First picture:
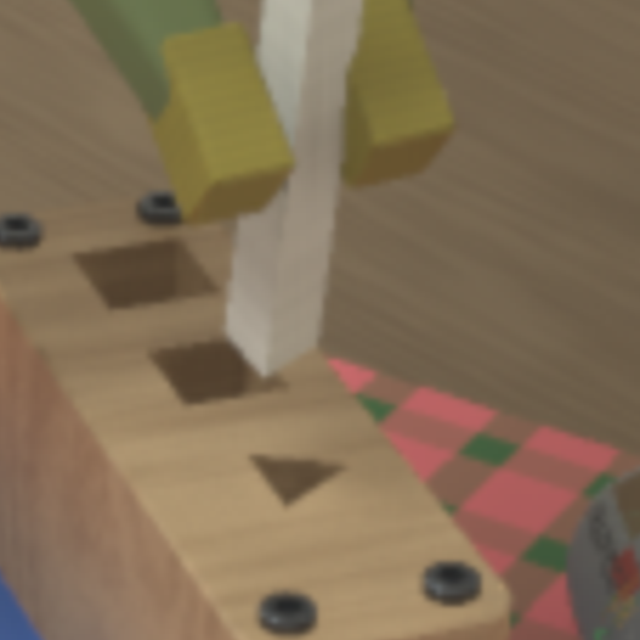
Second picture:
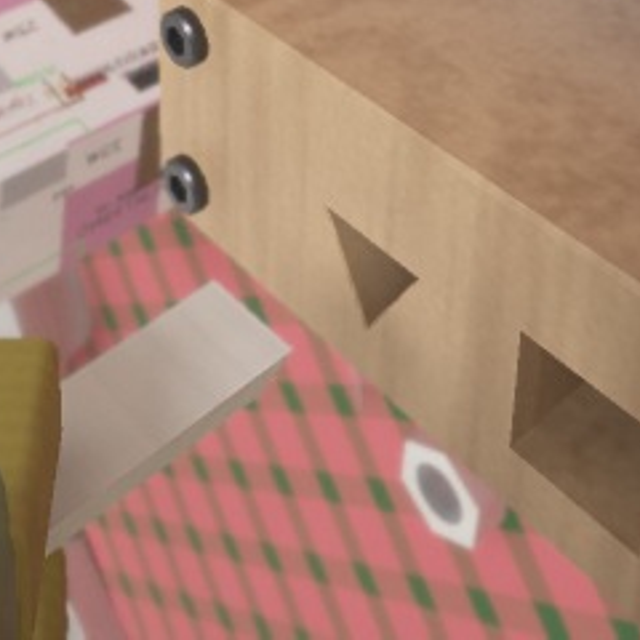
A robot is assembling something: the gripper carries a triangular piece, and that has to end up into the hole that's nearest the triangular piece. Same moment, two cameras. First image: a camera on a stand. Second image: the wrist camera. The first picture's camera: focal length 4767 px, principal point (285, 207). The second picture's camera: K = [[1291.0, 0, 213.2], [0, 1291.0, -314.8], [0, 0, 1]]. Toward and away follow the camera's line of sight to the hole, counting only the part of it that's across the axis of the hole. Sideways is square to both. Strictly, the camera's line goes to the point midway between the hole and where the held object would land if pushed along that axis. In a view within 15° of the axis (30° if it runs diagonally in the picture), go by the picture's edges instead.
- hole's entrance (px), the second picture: (368, 271)
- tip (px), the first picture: (269, 350)
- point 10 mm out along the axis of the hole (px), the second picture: (278, 332)
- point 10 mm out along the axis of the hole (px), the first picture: (299, 387)

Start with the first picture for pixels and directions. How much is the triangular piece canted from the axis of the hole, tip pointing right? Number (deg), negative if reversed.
-4
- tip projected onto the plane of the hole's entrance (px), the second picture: (382, 254)
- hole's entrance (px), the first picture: (294, 473)

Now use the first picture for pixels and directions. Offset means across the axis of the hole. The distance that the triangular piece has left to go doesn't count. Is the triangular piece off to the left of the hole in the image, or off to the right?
It's off to the left.

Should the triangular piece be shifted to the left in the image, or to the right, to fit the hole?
It should be shifted to the right.

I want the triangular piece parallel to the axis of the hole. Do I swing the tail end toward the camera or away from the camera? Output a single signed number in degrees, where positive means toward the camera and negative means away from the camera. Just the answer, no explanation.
1

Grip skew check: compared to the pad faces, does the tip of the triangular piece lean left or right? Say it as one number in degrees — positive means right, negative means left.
-6
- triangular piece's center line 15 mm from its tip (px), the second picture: (87, 461)
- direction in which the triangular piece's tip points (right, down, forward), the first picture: [-0.11, 0.87, 0.47]

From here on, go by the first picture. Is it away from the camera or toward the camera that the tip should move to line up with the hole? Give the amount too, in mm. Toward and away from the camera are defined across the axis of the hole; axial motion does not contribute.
toward, 0.3 mm
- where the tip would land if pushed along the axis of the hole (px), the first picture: (262, 470)
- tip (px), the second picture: (254, 341)
